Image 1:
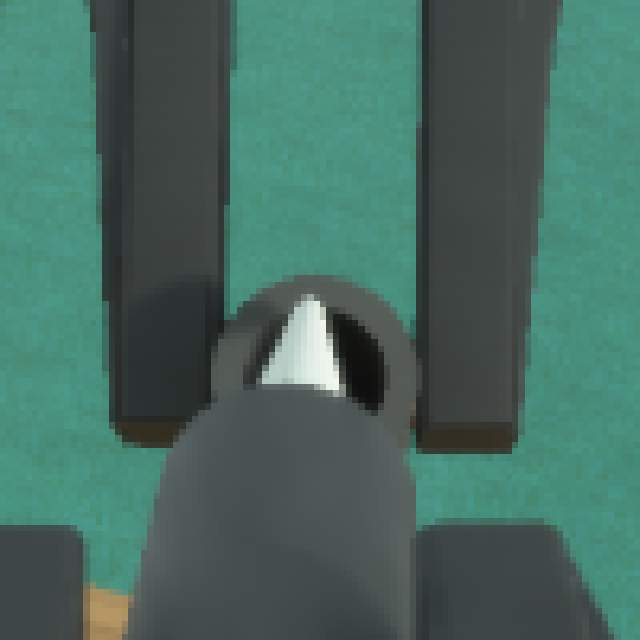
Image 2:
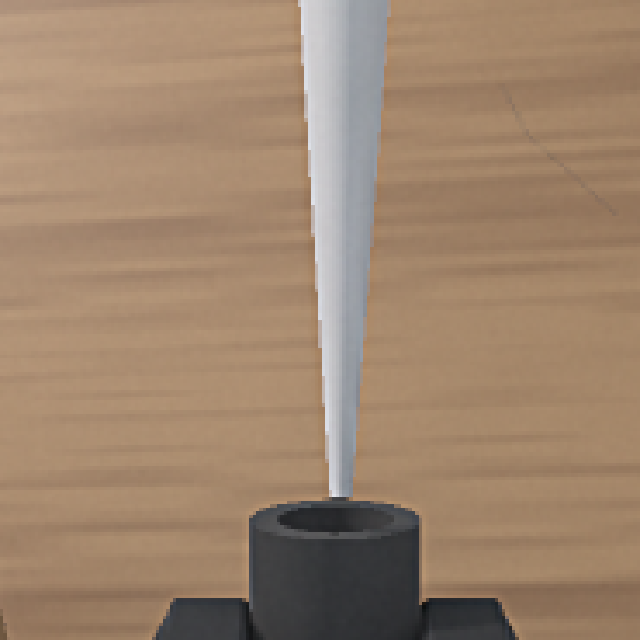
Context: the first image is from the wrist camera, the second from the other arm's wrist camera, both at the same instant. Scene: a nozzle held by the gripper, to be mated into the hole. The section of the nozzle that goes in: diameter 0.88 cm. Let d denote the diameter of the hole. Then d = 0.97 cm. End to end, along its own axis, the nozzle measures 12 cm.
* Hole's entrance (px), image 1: (315, 377)
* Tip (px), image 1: (309, 311)
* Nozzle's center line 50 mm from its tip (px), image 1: (287, 500)
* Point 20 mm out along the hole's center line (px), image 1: (313, 345)
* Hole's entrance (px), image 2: (335, 519)
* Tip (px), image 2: (341, 497)
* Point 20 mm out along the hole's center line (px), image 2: (334, 275)
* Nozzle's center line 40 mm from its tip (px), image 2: (344, 14)
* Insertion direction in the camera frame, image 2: [0.00, 0.99, 0.16]
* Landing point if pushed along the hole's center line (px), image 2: (341, 531)
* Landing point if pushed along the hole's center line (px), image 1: (309, 316)
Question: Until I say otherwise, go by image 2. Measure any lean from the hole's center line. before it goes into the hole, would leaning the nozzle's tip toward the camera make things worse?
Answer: yes
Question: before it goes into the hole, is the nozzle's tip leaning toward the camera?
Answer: yes
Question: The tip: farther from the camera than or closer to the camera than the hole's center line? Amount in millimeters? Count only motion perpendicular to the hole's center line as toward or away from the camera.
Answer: Closer, 4.2 mm
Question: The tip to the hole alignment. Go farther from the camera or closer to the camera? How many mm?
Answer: Farther, 4.2 mm
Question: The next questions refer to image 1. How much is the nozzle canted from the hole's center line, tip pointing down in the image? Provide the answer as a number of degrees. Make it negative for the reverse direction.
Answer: -19
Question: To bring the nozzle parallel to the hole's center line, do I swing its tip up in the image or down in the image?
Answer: Down
